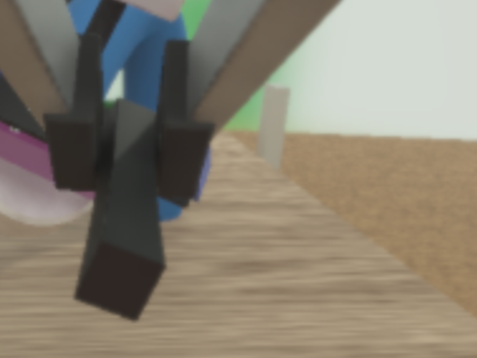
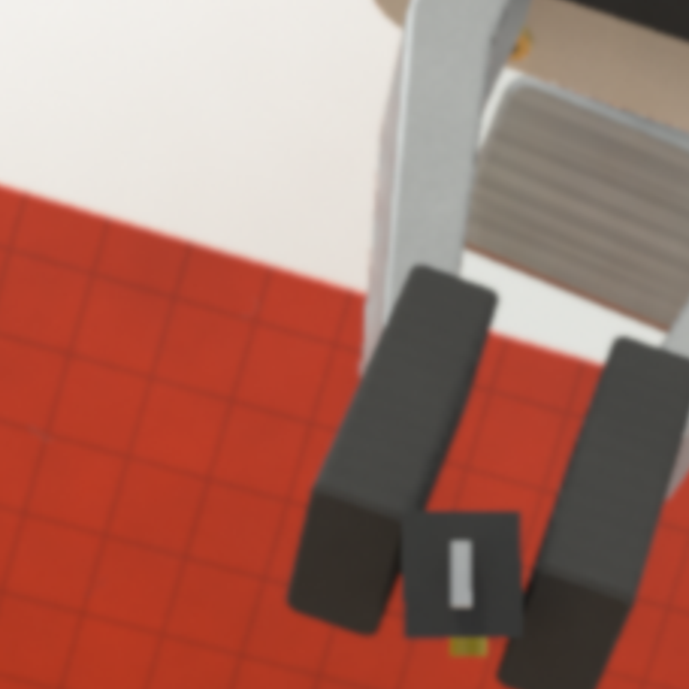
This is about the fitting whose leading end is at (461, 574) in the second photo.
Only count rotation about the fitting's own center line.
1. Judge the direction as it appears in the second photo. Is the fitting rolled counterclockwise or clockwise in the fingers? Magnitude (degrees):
Counterclockwise, 20°
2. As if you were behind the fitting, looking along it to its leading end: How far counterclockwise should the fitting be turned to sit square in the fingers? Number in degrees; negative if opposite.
20
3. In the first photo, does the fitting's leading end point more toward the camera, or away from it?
Away
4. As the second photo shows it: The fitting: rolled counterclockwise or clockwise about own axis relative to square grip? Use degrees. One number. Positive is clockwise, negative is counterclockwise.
-20
